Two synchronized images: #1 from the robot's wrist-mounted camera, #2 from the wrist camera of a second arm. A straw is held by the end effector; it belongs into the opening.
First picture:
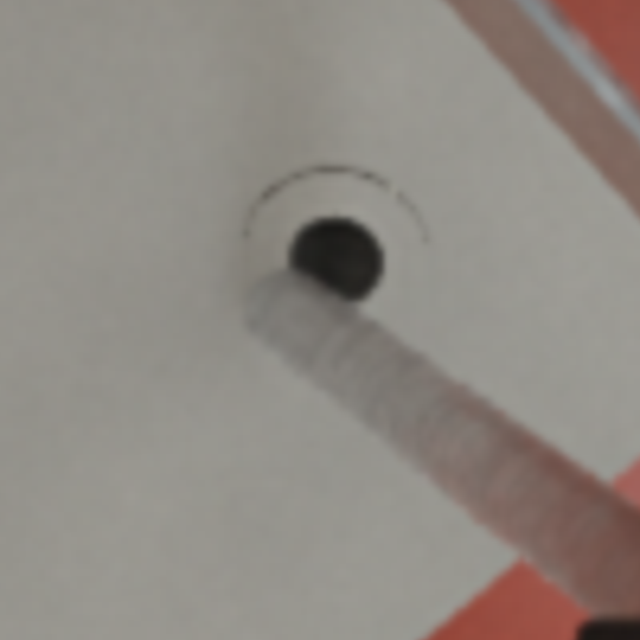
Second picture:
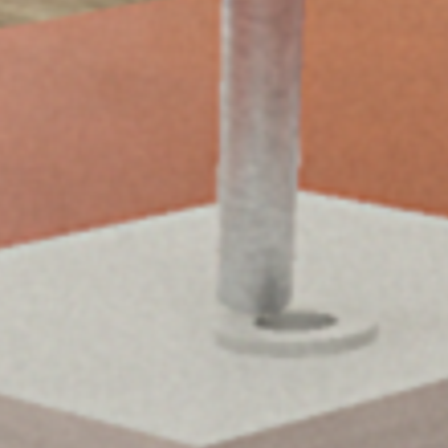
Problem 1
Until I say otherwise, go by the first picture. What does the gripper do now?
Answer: Swing the straw's tail end 19° to the left and 6° away from the viewer, pivoting on its tip. Move the straw 3.4 mm to the right and 4.0 mm toward the viewer. Then guide it straight in.
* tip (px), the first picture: [287, 312]
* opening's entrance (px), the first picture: [336, 262]
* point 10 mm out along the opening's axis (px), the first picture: [333, 301]
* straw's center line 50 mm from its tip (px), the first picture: [524, 490]
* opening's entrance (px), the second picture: [295, 321]
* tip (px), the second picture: [254, 294]
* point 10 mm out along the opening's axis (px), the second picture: [291, 210]
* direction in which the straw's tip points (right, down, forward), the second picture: [-0.10, 0.76, 0.64]
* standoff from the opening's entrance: 1.7 mm
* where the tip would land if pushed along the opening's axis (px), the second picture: [255, 312]
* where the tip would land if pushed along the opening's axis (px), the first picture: [288, 305]
